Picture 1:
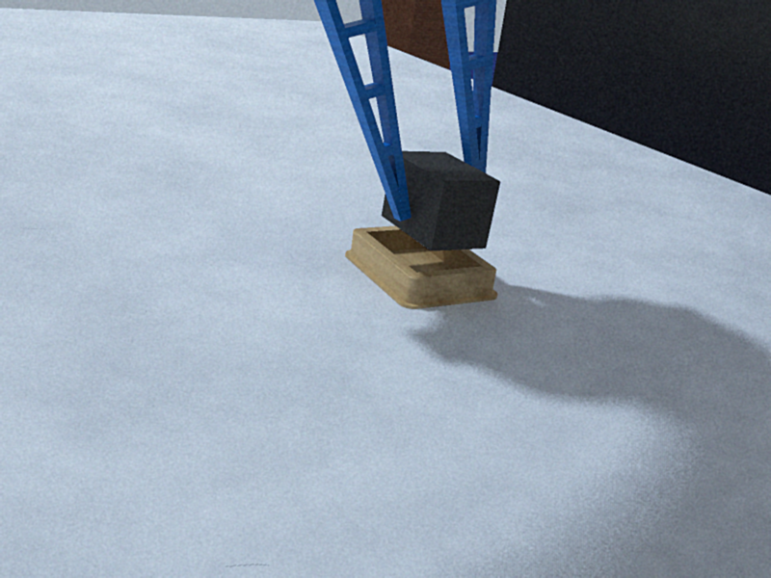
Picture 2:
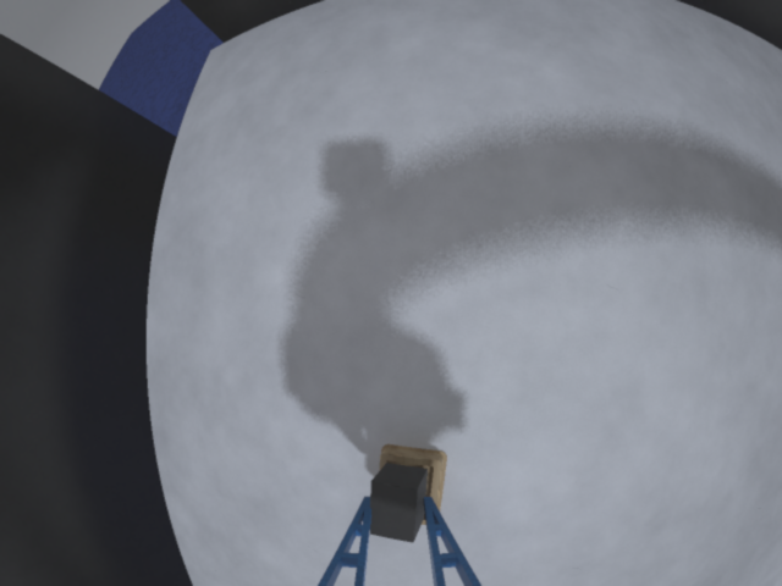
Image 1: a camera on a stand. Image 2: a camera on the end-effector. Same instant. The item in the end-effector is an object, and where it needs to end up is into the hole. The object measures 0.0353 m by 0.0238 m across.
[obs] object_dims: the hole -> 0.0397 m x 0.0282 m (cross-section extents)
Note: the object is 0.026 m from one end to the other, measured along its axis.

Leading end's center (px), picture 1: x=432, y=232
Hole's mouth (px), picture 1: x=423, y=248
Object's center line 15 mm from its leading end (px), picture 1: x=439, y=193
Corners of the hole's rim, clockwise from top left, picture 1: x=366, y=231, x=428, y=227, x=483, y=266, x=416, y=272
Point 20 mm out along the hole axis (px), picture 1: x=430, y=198
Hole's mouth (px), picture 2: x=407, y=491
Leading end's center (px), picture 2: x=405, y=491
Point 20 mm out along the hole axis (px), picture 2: x=400, y=508
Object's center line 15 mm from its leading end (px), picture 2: x=398, y=504
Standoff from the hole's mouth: 8.5 mm
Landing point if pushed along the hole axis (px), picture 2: x=408, y=485
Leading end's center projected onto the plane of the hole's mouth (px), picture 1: x=429, y=253
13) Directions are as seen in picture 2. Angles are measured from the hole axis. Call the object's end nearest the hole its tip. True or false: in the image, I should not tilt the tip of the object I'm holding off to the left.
False
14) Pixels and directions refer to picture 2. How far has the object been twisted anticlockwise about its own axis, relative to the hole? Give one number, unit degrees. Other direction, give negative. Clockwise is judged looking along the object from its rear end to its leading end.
+2
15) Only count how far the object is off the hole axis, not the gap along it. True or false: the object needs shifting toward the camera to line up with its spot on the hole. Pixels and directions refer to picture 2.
False
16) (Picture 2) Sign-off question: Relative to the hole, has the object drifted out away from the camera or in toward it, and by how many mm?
In toward the camera, 4.8 mm
